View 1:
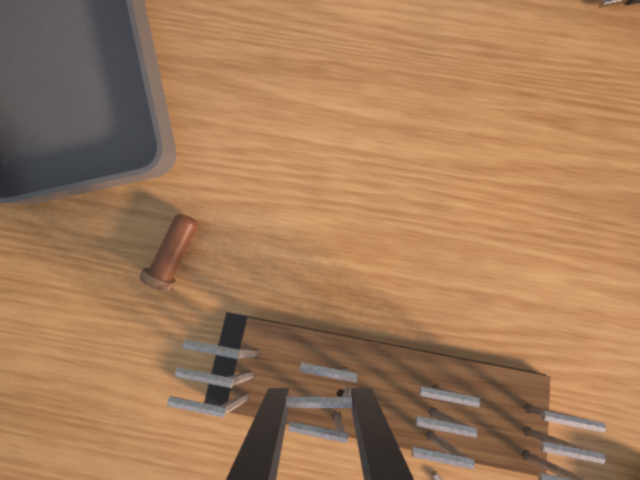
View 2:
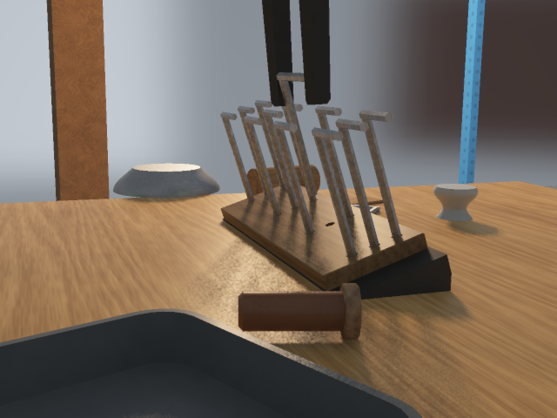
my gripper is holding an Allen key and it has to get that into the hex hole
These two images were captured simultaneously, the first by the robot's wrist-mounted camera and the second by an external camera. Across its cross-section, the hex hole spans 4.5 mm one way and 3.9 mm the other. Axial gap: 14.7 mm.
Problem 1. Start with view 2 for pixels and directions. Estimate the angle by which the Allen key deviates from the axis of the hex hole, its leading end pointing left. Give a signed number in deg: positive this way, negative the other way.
1
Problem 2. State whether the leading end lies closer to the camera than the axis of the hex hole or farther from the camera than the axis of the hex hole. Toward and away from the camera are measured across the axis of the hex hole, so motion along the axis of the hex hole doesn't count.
Farther
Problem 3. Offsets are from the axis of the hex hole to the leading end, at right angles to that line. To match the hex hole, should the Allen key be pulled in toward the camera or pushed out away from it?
Pulled in
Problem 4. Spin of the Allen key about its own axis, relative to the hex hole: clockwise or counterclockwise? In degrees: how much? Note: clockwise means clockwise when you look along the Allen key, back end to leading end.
Can't tell exactly from this view: somewhere between 1° clockwise and 29° counterclockwise. I'd look again from closer, or from another side.
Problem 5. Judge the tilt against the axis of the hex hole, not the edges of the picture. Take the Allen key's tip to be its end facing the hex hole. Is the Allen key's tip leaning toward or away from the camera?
It's leaning away from the camera.
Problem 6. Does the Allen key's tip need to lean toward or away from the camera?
It needs to lean toward the camera.
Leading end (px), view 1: [348, 390]
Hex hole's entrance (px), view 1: [340, 393]
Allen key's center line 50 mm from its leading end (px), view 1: [346, 401]
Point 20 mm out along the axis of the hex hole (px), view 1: [342, 397]
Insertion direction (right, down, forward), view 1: [0.00, 0.26, 0.97]
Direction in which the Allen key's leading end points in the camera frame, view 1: [0.08, 0.28, 0.96]
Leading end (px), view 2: [313, 195]
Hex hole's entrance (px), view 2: [330, 224]
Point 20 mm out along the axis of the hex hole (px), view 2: [318, 182]
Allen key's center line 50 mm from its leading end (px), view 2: [284, 86]
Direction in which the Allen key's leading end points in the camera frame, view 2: [0.26, 0.90, 0.35]
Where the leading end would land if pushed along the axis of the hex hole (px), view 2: [322, 225]
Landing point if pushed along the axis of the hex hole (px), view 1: [346, 388]
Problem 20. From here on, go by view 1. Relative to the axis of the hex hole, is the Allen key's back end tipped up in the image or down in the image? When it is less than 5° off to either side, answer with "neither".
neither
